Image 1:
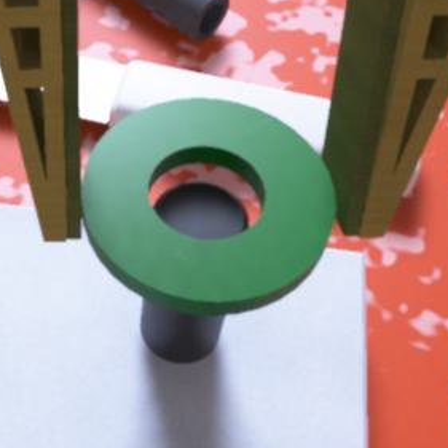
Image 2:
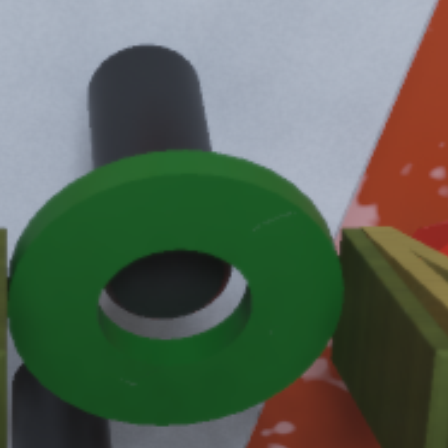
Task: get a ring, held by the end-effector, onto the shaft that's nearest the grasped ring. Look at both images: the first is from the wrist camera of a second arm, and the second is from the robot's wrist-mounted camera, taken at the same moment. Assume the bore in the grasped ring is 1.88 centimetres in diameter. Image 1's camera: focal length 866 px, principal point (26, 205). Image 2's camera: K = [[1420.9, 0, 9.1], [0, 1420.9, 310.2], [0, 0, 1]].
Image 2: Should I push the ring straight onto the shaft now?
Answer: Yes. It's lined up and straight, so slide it straight on.
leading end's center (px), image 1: (203, 208)
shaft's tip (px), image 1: (200, 216)
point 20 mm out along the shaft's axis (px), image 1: (214, 142)
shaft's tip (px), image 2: (167, 276)
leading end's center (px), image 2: (171, 283)
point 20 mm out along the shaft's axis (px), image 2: (181, 389)
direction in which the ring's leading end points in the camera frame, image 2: [0.00, -0.66, 0.75]
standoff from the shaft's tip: 2 mm
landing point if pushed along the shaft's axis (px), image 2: (169, 273)
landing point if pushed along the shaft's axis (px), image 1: (202, 214)
